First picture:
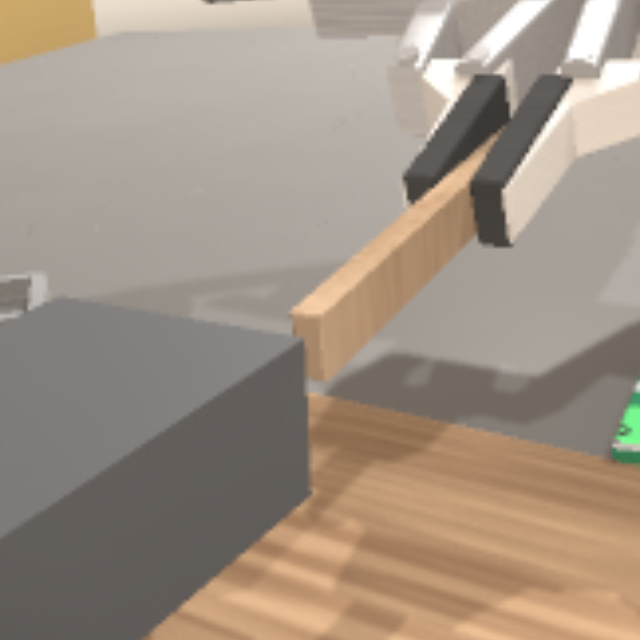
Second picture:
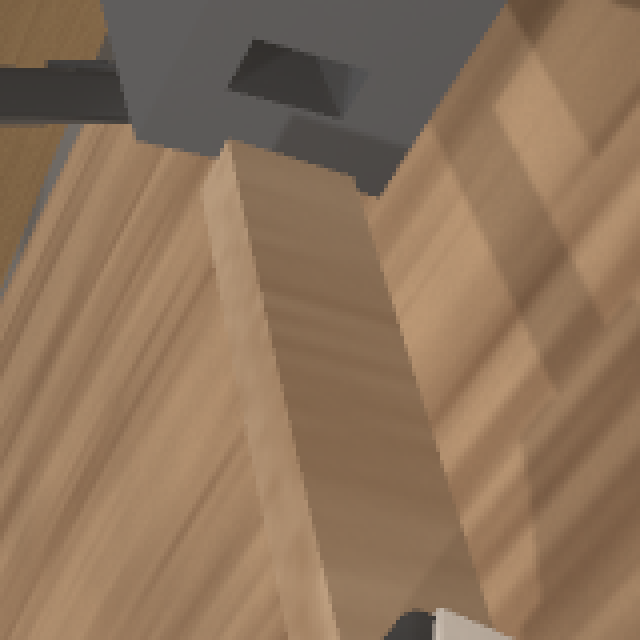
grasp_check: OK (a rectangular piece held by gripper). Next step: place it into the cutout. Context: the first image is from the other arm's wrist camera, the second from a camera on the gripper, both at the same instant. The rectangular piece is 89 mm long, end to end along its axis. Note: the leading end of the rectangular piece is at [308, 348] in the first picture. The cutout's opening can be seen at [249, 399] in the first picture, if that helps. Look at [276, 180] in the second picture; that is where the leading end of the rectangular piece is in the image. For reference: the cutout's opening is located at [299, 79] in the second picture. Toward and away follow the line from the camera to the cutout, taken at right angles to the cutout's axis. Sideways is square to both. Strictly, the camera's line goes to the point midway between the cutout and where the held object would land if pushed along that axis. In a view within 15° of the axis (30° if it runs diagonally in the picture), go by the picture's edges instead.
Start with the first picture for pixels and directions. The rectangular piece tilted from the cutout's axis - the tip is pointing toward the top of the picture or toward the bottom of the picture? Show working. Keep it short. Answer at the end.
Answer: Tip at [308, 348]
50 mm back along its center line: [445, 220]
If it were straight, that would be at [454, 249]
The difference has a component of 28.8 px toward the top of the picture
At about 5.67 px/mm, that's 28.8 / 5.67 = 5.1 mm
Its back end leans asin(5.1 / 50) = 6° that way, so its tip points toward the bottom of the picture
So: down
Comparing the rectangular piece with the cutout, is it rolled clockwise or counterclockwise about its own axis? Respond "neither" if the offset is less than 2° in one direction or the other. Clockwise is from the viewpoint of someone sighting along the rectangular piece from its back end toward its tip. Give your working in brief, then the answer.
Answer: Across its tip, its midline runs from [304, 317] to [311, 378]
Matched to the cutout, that would run from [305, 317] to [311, 378]
So it's rolled about 0°
So: neither
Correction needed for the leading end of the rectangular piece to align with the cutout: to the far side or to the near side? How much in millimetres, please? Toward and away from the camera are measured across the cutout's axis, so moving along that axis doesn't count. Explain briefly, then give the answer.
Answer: The first picture: tip at [308, 348], cutout at [249, 399]
The second picture: tip at [276, 180], cutout at [299, 79]
Let g be the gap along the axis, d the offset away from the first picture's camera, and s the offset downward in the first picture
s ≈ -1.3 mm
In the first picture it looks 11.3 mm out along the axis: 0.67 g - 0.74 d = 11.3
In the second picture it looks -4.5 mm across the axis (right is positive): 0.99 d + 0.14 s = -4.5
Solving: g = 12.0 mm, d = -4.4 mm
So: 4.4 mm to the far side
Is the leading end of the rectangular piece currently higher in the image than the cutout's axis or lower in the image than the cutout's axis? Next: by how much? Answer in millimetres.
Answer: 1.3 mm higher
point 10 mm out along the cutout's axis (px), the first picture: [286, 373]
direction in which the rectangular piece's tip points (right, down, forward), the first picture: [-0.56, 0.53, -0.64]
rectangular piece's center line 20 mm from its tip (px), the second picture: [316, 340]
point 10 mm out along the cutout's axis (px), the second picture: [326, 149]
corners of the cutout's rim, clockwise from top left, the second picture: [254, 38], [371, 71], [341, 119], [226, 89]
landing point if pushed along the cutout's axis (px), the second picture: [246, 93]
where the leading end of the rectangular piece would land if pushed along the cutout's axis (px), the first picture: [263, 378]
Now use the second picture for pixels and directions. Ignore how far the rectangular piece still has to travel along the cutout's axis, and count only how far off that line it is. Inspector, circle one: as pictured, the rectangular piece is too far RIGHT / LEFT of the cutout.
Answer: Left
